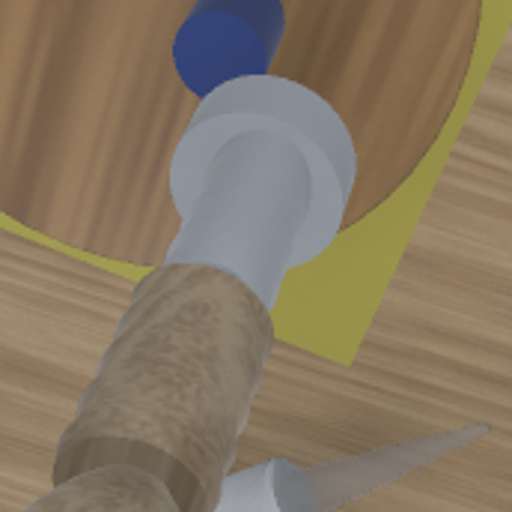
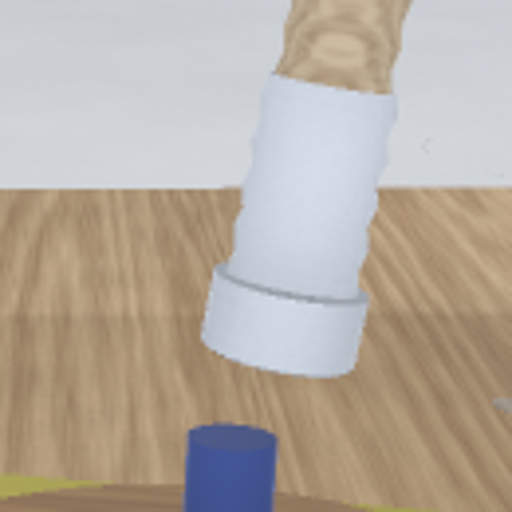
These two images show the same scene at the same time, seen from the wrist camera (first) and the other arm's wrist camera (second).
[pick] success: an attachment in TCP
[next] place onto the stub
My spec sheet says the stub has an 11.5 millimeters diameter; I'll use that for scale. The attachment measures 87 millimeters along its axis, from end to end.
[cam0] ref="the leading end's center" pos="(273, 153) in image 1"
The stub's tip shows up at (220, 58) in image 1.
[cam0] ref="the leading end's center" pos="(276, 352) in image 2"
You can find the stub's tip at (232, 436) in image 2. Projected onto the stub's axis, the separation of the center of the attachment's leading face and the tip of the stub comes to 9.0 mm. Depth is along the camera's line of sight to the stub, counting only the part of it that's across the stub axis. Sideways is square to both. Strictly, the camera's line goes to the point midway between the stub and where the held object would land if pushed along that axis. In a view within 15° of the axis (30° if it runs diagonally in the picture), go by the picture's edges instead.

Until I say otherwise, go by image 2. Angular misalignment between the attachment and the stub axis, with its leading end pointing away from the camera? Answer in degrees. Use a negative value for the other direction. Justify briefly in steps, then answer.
If it were straight, the attachment would be seen about 77° from end-on
It's seen about 75° from end-on
Its back end leans 77 - 75 = 2° nearer to the camera, so its leading end points further from the camera
Answer: +2

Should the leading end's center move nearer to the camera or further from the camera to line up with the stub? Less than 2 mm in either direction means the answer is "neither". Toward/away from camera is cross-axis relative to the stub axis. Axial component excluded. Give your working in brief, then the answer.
Image 2: leading end at (276, 352), stub at (232, 436)
Image 1: leading end at (273, 153), stub at (220, 58)
Let g be the gap along the axis, d the offset away from image 2's camera, and s the offset to the right in image 2
s ≈ 5.0 mm
In image 2 it looks 11.4 mm out along the axis: 0.96 g + 0.29 d = 11.4
In image 1 it looks 10.5 mm across the axis (right is positive): 0.98 d + 0.18 s = 10.5
Solving: g = 8.9 mm, d = 9.8 mm
Answer: Nearer

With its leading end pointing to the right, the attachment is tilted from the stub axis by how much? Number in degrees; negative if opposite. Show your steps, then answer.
Leading end at (276, 352)
30 mm back along its center line: (323, 126)
If it were straight, that would be at (292, 121)
The difference has a component of 32.0 px to the right
At about 8.01 px/mm, that's 32.0 / 8.01 = 4.0 mm
Its back end leans asin(4.0 / 30) = 8° that way, so its leading end points to the left
Answer: -8

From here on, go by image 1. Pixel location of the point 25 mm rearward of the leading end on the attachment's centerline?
(225, 268)

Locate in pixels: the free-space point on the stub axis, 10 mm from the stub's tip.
(205, 87)

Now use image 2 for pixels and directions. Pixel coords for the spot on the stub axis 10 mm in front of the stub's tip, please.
(236, 360)

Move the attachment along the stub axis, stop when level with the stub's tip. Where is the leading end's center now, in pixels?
(272, 418)

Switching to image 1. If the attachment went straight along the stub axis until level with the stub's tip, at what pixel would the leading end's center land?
(283, 126)

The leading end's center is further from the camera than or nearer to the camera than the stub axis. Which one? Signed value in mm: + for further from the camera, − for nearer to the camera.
+4.0

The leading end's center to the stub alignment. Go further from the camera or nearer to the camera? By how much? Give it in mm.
4.0 mm nearer
